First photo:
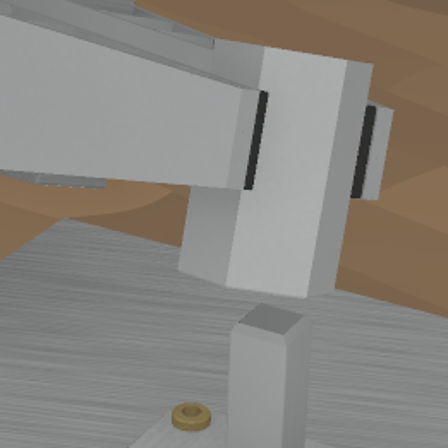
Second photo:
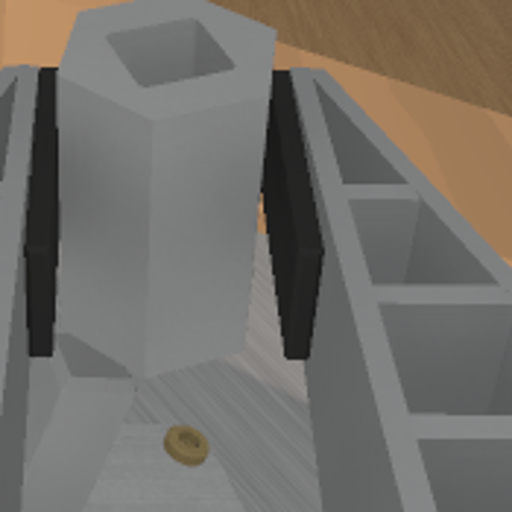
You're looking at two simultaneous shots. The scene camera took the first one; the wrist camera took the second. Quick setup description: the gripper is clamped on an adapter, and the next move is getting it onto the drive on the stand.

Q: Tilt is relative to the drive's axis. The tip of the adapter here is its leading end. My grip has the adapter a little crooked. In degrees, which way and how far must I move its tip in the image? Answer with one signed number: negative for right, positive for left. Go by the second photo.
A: 15.8°
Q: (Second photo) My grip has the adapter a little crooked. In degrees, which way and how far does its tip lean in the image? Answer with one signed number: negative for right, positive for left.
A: -15.8°
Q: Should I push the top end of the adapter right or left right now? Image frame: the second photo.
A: Right
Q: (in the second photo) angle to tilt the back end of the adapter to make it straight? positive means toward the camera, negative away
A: -13.8°
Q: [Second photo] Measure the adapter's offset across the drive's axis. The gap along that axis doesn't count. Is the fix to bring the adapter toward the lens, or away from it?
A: Toward the lens, 2.6 mm.
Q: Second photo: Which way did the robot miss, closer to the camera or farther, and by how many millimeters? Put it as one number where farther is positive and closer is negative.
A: +2.6 mm
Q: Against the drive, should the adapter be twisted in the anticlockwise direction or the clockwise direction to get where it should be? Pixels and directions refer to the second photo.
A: clockwise
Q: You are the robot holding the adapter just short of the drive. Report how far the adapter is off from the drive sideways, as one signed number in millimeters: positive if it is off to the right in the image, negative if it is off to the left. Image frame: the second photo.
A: +4.6 mm
